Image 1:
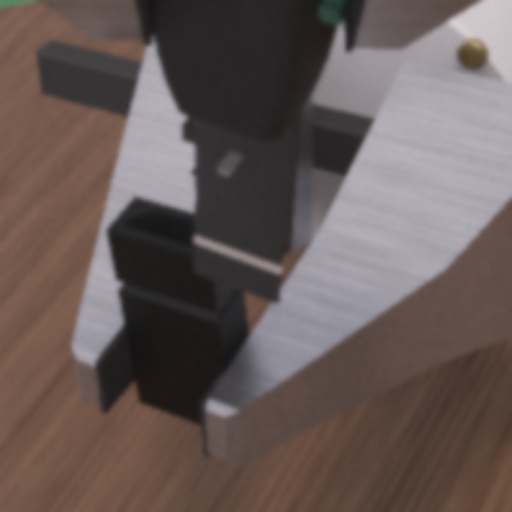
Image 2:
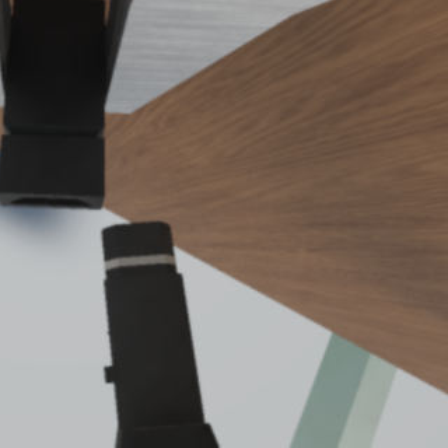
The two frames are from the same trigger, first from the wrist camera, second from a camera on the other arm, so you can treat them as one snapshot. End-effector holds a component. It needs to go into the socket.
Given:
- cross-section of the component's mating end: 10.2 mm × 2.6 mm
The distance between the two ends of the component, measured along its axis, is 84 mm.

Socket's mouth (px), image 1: (171, 227)
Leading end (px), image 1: (241, 281)
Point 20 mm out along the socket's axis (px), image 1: (151, 89)
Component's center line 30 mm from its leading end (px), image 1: (248, 60)
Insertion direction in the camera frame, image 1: [0.07, 0.83, 0.56]
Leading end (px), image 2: (136, 224)
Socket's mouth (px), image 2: (50, 201)
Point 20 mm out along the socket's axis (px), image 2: (43, 359)
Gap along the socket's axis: 0.12 cm
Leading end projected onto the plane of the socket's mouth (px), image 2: (136, 216)
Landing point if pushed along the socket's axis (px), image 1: (242, 289)
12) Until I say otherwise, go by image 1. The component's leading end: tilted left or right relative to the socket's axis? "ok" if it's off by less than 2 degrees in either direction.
Left
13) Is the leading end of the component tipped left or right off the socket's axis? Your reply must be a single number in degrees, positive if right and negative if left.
-5
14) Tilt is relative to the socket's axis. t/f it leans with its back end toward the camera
true
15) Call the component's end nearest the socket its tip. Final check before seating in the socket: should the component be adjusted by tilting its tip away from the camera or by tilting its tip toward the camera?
It should be adjusted by tilting its tip 4° toward the camera.
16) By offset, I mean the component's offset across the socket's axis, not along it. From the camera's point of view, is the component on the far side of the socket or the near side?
The near side
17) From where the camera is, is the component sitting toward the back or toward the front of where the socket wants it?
front
